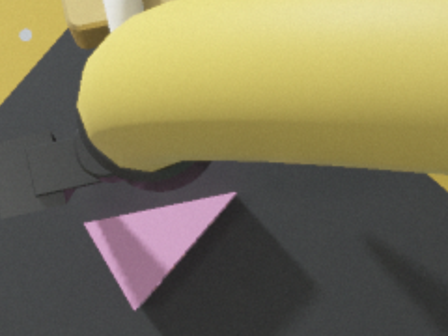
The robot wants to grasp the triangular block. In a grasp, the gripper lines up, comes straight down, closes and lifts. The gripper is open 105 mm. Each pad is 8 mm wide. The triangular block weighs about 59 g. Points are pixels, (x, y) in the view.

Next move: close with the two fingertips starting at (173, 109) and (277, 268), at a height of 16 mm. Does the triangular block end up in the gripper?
Yes
